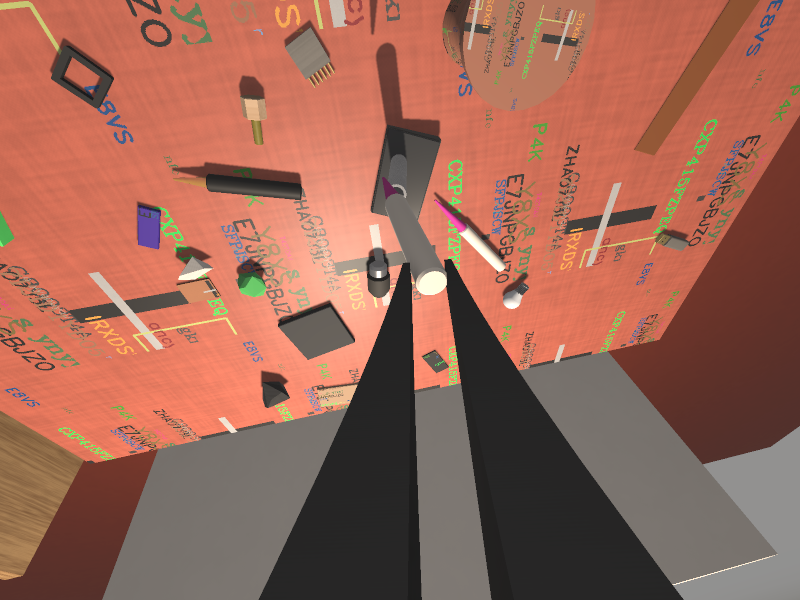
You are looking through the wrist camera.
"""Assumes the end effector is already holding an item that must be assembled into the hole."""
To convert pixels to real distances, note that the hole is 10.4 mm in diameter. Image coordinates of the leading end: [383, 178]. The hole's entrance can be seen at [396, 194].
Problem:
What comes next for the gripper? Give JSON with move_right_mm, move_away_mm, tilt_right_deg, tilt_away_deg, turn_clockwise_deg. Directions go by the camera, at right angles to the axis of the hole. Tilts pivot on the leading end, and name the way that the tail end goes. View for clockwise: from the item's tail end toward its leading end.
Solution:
{"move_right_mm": 9.8, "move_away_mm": 10.1, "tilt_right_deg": -12, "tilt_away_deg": 3, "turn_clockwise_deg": 0}

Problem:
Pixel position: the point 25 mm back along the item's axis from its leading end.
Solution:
[389, 191]

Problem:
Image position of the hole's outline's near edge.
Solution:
[397, 186]

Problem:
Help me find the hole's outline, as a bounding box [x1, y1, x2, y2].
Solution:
[388, 186, 403, 201]

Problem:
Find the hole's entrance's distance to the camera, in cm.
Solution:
24.0 cm

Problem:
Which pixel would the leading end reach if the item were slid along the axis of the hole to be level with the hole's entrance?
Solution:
[383, 177]

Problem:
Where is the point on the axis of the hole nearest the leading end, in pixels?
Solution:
[396, 195]
